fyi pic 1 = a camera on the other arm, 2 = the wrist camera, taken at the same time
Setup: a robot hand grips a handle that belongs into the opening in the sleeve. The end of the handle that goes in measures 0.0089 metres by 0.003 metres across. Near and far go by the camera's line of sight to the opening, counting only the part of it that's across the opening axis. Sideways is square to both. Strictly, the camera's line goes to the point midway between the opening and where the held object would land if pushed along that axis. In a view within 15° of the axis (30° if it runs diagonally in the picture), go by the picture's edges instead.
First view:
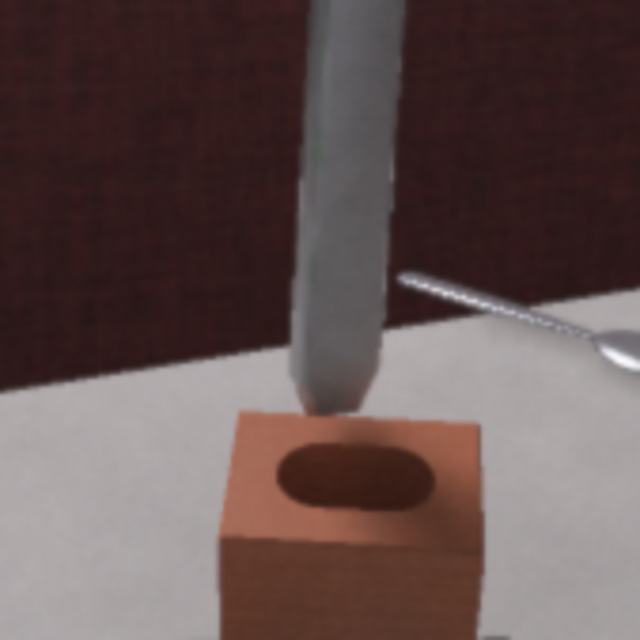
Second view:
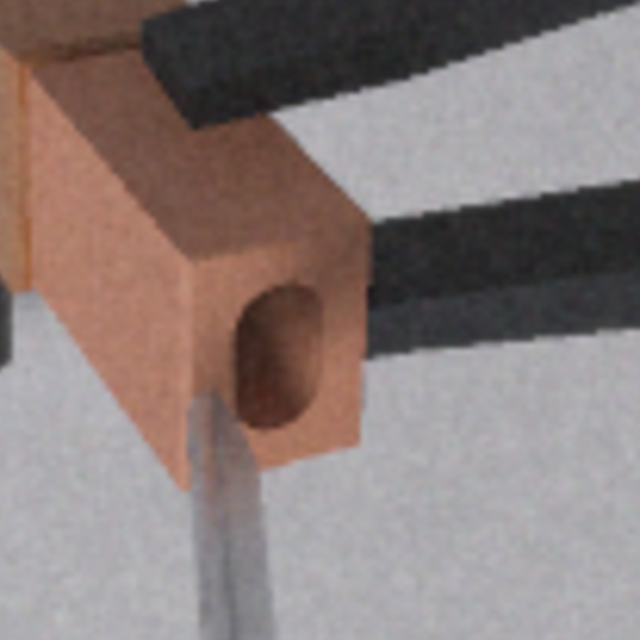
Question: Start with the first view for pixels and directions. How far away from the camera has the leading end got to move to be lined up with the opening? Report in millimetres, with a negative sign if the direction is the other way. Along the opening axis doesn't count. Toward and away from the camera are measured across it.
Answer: -6.2
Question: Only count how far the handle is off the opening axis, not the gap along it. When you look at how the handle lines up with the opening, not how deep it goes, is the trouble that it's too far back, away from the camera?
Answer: Yes
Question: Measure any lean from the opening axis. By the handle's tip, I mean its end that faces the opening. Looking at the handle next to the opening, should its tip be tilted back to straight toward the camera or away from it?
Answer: Its tip should be tilted back away from the camera.
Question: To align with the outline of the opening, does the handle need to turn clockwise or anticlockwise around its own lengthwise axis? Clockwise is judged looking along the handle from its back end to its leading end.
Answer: clockwise
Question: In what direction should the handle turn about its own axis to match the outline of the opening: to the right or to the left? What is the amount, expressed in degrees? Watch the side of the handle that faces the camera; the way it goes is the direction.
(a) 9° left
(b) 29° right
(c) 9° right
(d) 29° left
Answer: d
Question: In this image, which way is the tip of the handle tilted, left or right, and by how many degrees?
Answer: Left, 2 degrees
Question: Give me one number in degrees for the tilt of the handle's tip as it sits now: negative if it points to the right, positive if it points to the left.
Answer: +2°
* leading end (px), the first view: (332, 411)
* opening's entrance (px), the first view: (355, 476)
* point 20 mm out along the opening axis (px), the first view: (362, 294)
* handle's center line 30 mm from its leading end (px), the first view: (353, 84)
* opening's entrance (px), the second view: (277, 358)
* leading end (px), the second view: (219, 412)
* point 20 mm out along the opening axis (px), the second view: (392, 494)
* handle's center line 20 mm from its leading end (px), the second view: (232, 565)
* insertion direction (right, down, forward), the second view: [-0.42, -0.41, 0.81]
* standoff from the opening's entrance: 2.0 mm
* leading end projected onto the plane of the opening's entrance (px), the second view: (209, 399)
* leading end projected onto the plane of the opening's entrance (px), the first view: (331, 428)
